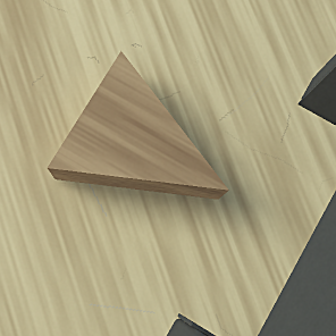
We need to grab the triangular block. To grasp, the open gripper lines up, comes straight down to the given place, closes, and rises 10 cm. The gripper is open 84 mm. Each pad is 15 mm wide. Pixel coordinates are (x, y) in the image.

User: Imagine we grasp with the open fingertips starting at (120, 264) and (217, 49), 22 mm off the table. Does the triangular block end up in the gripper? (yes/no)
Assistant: no
